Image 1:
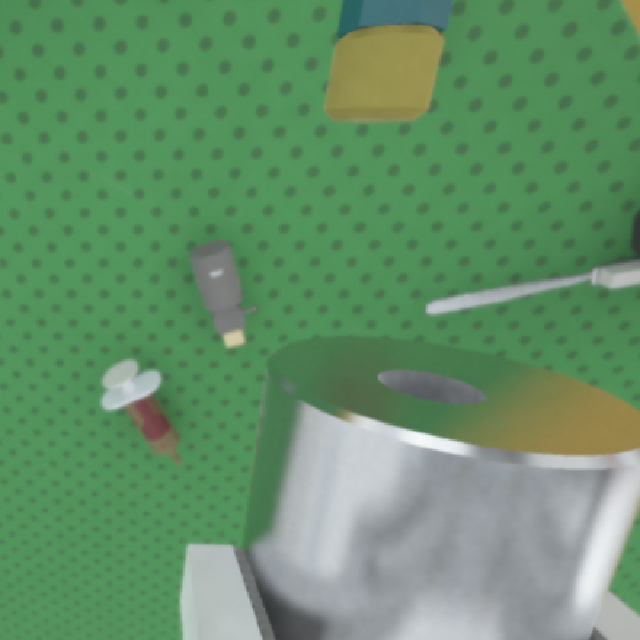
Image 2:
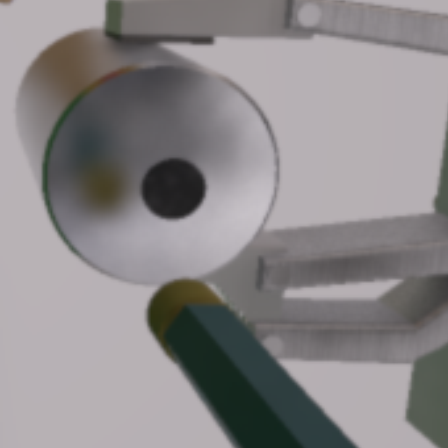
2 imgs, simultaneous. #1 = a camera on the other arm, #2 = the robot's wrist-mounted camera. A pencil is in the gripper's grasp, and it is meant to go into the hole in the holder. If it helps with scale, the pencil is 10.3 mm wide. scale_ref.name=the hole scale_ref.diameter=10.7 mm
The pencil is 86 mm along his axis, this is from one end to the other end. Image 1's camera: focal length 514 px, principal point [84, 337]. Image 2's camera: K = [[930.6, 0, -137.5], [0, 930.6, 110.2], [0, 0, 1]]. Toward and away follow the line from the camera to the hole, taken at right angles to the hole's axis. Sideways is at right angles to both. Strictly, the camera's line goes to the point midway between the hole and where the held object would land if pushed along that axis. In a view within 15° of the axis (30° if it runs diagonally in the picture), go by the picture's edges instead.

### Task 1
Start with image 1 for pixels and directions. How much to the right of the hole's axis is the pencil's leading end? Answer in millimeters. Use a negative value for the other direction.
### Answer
-10.9
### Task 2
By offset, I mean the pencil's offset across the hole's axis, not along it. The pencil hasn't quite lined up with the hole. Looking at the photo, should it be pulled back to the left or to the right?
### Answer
It should be pulled back to the right.
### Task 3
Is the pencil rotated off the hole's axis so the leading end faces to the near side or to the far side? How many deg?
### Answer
far side, 3°
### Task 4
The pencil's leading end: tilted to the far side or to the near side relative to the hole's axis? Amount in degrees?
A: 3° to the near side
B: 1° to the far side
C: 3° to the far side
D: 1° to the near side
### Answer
C
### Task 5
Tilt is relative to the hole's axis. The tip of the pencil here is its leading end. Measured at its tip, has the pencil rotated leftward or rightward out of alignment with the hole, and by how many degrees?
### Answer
Leftward, 2°
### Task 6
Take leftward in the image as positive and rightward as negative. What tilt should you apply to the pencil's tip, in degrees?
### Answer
-2°
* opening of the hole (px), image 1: [429, 385]
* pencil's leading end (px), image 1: [371, 120]
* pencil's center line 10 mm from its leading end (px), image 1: [392, 17]
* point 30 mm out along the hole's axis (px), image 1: [492, 114]
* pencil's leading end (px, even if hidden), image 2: [181, 310]
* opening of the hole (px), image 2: [173, 189]
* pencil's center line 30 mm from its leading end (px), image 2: [269, 421]
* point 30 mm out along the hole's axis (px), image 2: [226, 246]
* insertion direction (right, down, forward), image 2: [0.09, -0.18, 0.98]
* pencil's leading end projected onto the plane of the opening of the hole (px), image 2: [137, 242]
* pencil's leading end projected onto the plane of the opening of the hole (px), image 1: [329, 368]
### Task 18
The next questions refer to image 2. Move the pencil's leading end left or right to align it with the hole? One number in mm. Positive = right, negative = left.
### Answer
5.4
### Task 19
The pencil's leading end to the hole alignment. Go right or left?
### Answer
right
